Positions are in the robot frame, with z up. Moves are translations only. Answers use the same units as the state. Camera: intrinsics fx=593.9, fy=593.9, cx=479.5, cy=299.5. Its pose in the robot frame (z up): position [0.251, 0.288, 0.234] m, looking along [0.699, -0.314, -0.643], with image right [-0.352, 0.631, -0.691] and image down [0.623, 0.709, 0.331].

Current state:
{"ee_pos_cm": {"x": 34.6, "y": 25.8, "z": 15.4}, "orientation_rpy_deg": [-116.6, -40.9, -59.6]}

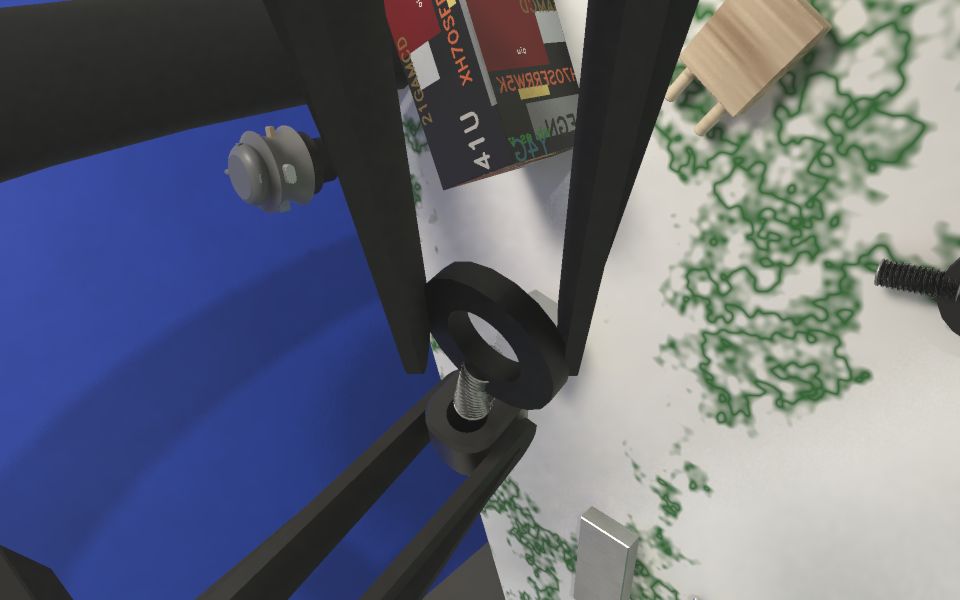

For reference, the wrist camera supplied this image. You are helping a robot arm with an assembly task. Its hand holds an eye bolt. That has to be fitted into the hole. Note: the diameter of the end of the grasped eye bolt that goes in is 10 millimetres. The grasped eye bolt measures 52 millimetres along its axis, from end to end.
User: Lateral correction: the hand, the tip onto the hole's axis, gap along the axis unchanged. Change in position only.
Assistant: {"x": 0.1, "y": -0.1, "z": 0.1}
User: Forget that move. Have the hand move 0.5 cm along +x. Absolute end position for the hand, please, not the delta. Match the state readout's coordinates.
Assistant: {"x": 35.1, "y": 25.8, "z": 15.4}
